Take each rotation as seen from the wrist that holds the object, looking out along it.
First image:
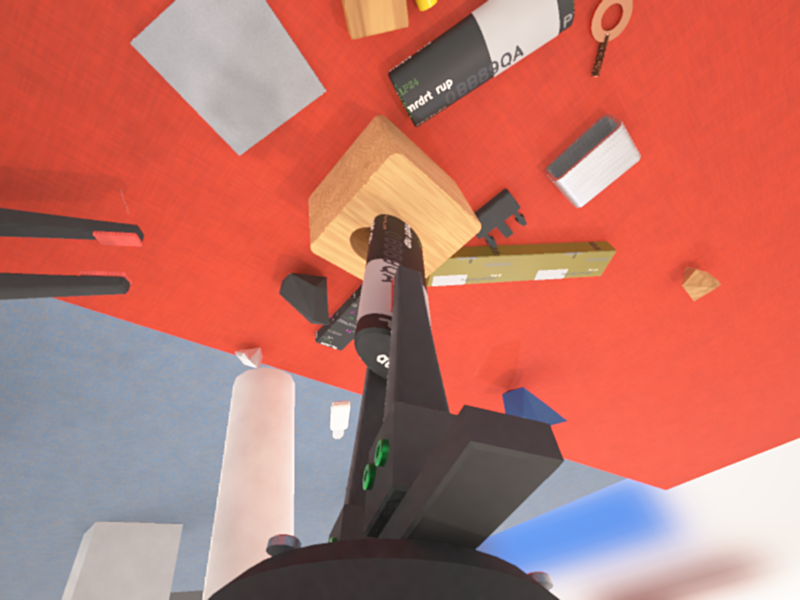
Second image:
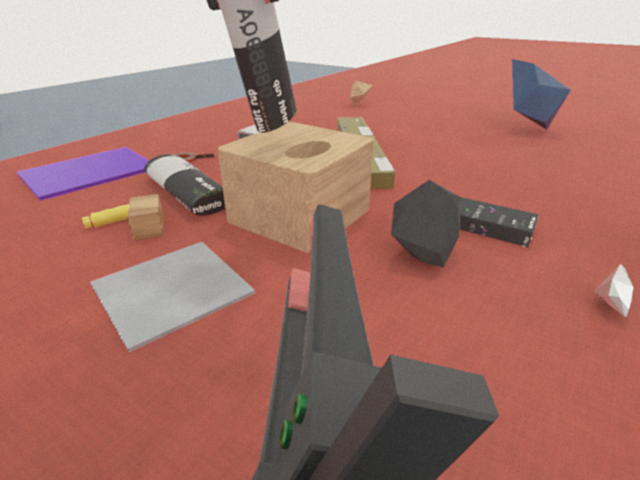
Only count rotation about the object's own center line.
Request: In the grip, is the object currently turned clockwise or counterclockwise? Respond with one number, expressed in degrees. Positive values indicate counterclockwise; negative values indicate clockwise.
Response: -27
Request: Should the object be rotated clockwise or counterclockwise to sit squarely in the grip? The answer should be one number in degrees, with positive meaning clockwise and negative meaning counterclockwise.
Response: -27
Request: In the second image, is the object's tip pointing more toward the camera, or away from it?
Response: Away
